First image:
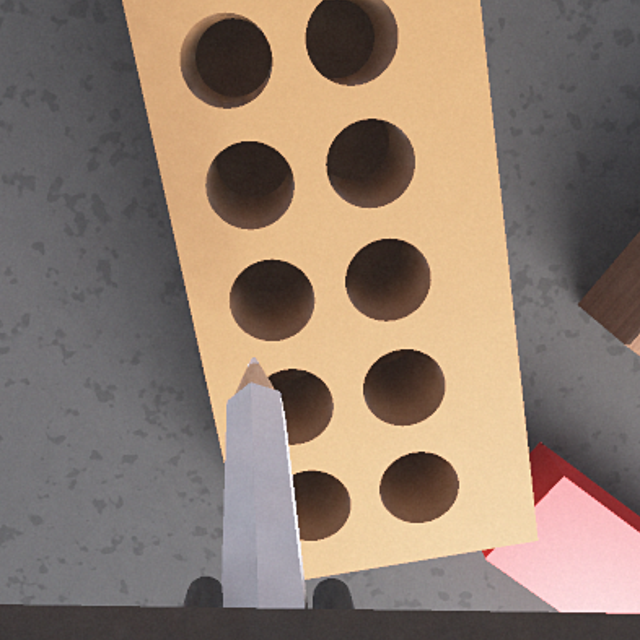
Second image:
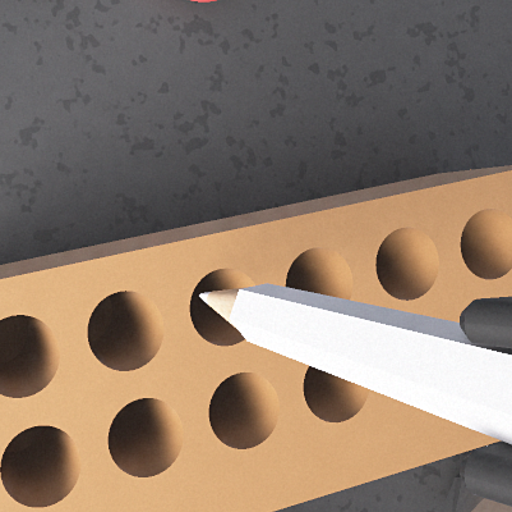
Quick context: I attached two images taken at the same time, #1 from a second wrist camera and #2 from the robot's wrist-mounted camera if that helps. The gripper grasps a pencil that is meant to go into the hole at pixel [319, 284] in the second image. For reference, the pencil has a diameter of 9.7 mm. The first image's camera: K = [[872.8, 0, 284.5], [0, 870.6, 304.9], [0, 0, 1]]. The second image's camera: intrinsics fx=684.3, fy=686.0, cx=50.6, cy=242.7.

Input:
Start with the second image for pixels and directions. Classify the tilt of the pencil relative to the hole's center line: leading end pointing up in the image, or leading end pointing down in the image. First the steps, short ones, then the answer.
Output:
Leading end at [202, 295]
50 mm back along its center line: [373, 346]
If it were straight, that would be at [381, 332]
The difference has a component of 14.7 px down in the image
At about 8.42 px/mm, that's 14.7 / 8.42 = 1.7 mm
Its tail end leans asin(1.7 / 50) = 2° that way, so its leading end points up in the image
=> up

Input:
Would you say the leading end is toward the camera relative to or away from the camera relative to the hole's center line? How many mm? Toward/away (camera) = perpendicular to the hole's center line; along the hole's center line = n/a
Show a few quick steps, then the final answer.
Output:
Leading end at [202, 295], hole at [319, 284]
Gap along the axis ≈ 7.7 mm
Pushed straight in, it lands at [185, 292]
Its miss has a component of 131.3 px toward the camera
Scale that way ≈ 4.42 px/mm
Offset = 131.3 / 4.42 = 29.7 mm
=> toward, 29.7 mm

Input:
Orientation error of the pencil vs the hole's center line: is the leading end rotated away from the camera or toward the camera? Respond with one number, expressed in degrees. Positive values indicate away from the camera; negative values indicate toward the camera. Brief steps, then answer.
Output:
Leading end at [202, 295]
50 mm back along its center line: [373, 346]
If it were straight, that would be at [381, 332]
The difference has a component of 5.9 px toward the camera
At about 7.32 px/mm, that's 5.9 / 7.32 = 0.8 mm
Its tail end leans asin(0.8 / 50) = 1° that way, so its leading end points away from the camera
=> 1
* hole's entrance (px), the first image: [250, 185]
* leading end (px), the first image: [253, 359]
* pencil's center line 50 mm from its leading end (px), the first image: [260, 505]
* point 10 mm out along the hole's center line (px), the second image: [349, 288]
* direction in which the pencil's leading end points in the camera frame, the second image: [-0.19, -0.05, 0.98]
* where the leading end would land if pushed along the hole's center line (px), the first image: [254, 345]

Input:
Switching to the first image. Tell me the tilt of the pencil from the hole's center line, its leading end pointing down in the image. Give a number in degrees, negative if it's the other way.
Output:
-1
